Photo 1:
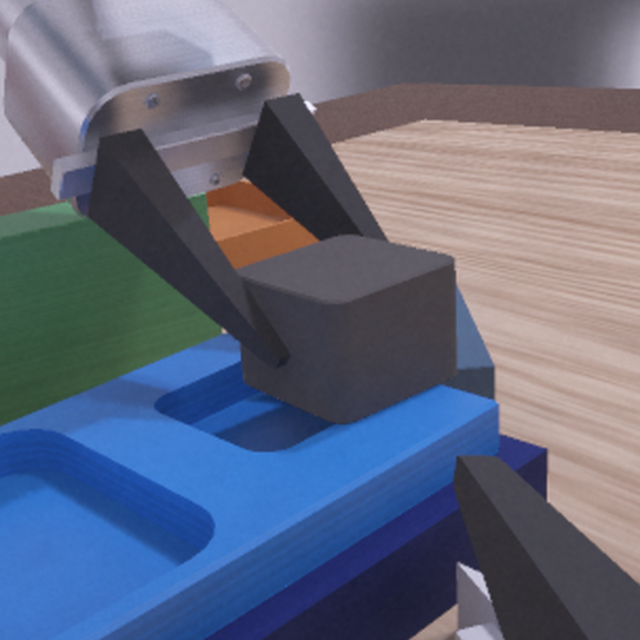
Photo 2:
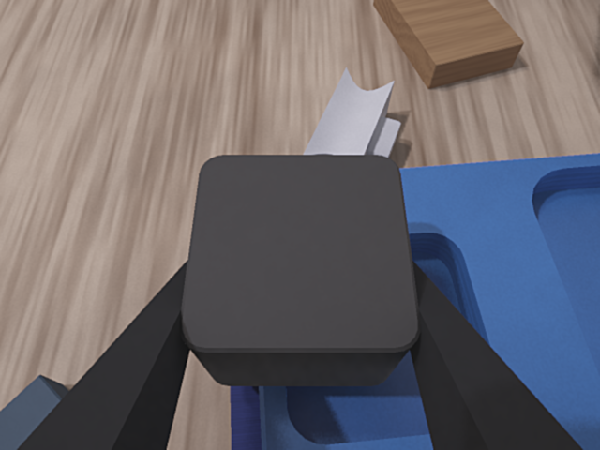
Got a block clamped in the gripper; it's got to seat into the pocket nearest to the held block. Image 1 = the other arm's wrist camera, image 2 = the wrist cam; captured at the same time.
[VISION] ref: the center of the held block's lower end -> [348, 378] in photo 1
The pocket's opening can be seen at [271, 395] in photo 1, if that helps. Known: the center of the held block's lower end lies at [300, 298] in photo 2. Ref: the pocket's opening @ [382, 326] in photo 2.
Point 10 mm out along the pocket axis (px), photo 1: [268, 363]
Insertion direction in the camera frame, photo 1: [0.13, 0.91, 0.39]
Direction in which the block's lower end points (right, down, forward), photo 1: [0.13, 0.91, 0.39]
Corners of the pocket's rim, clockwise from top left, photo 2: [274, 245], [455, 229], [513, 425], [290, 448]
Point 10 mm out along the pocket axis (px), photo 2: [388, 314]
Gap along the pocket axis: 0 mm
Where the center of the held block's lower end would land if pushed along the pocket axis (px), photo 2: [300, 298]
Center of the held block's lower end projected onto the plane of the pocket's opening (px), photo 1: [348, 378]

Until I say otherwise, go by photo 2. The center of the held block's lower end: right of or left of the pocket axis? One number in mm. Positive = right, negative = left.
-23

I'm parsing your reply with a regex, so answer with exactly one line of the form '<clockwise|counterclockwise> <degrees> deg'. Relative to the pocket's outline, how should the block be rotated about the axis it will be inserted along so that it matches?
counterclockwise 5.4 deg

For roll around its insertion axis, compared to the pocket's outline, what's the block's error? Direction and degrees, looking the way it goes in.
Clockwise 5.4°

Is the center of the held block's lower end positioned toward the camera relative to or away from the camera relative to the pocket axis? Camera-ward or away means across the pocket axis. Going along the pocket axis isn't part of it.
Away

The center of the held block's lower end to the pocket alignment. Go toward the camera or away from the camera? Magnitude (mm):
Toward, 2 mm

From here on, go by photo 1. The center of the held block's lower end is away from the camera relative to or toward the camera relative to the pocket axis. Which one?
Away

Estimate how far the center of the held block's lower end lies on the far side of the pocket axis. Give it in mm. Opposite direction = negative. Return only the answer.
8
